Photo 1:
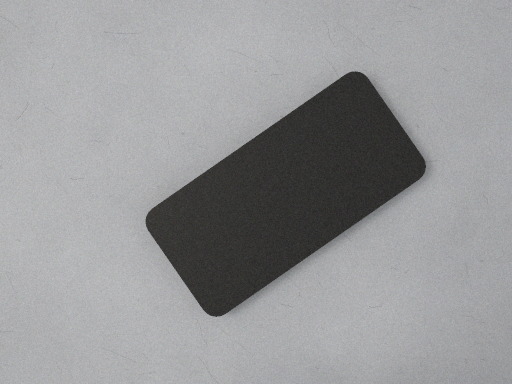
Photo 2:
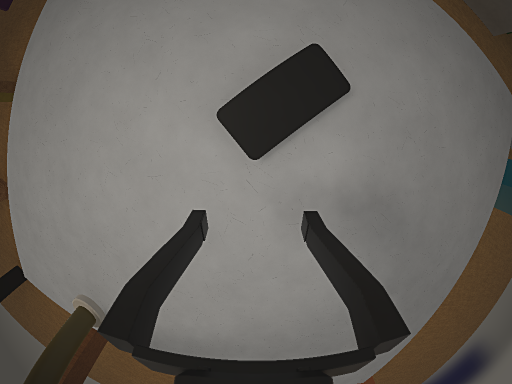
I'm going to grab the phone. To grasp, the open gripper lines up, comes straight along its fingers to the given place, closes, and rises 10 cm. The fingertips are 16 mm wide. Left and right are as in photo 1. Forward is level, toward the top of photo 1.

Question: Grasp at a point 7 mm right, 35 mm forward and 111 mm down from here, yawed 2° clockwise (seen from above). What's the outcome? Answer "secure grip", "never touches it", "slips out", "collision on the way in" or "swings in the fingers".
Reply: slips out
